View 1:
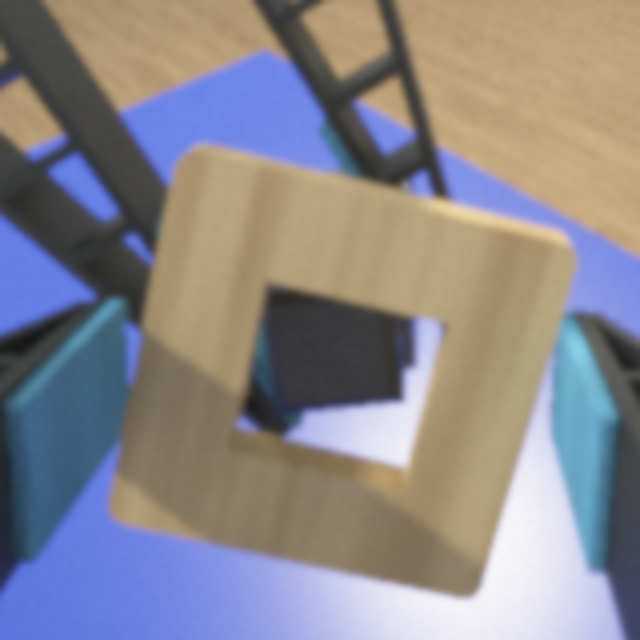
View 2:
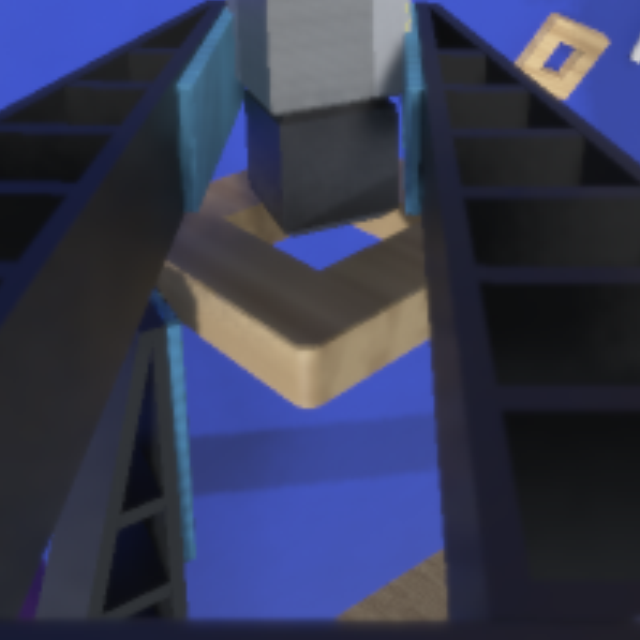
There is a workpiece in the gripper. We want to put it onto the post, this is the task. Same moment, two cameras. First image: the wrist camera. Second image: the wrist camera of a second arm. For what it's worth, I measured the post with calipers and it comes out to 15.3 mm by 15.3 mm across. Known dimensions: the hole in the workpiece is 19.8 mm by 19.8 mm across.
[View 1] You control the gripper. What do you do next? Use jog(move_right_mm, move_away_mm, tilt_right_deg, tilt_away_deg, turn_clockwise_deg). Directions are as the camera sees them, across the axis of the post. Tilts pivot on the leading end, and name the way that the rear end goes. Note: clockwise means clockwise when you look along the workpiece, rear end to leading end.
jog(-1.5, -0.8, 0, 0, -20)

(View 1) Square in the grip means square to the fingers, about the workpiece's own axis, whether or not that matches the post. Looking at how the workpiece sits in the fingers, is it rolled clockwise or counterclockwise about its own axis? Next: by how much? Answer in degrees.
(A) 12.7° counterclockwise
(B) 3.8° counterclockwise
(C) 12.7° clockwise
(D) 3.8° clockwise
C

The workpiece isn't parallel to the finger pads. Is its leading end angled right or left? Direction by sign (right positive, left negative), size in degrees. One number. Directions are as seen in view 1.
0.0
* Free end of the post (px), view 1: (331, 352)
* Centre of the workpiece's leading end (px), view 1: (341, 367)
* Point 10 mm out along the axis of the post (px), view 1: (323, 381)
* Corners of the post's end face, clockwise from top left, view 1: (271, 307), (377, 296), (389, 396), (286, 406)
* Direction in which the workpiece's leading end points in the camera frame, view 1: [-0.01, -0.25, 0.97]
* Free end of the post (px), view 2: (322, 208)
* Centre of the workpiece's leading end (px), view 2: (327, 216)
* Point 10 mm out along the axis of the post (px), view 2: (324, 277)
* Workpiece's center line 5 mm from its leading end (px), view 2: (328, 251)
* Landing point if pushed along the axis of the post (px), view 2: (326, 202)
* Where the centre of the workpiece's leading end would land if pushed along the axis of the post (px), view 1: (342, 361)
